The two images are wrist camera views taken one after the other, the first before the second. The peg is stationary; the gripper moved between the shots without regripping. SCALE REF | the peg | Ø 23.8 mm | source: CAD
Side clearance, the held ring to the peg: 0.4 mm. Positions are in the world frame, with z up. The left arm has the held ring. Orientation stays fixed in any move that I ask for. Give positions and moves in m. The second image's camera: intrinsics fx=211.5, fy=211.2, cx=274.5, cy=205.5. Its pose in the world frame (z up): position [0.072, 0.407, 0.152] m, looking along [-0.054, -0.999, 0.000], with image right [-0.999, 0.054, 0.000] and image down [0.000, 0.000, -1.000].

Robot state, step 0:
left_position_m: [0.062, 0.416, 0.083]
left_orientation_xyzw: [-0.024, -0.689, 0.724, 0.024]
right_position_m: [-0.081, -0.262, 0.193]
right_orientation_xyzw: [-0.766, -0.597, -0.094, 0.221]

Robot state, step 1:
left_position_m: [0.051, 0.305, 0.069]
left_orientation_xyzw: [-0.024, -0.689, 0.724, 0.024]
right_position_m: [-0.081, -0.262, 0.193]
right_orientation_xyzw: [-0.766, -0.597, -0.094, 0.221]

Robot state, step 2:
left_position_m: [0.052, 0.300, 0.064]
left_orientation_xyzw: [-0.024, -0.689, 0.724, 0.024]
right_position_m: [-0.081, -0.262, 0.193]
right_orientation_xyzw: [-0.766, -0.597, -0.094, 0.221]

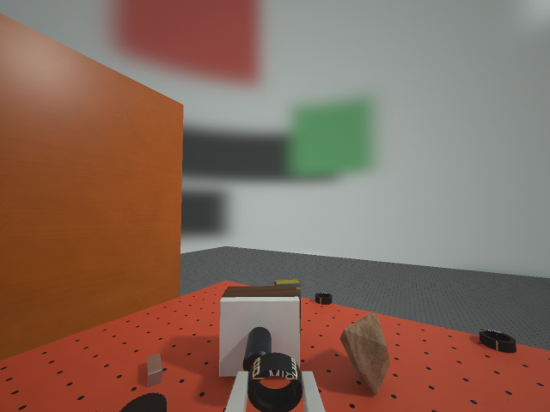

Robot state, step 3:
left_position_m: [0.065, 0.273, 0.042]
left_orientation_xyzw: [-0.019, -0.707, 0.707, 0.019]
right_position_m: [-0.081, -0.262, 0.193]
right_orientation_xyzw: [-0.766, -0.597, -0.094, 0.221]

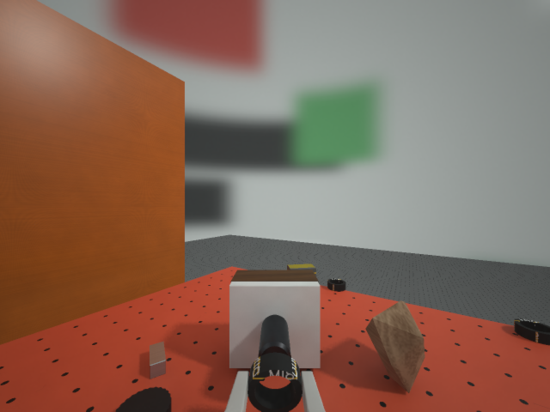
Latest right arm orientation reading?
[-0.766, -0.597, -0.094, 0.221]
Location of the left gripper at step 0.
[0.062, 0.416, 0.083]
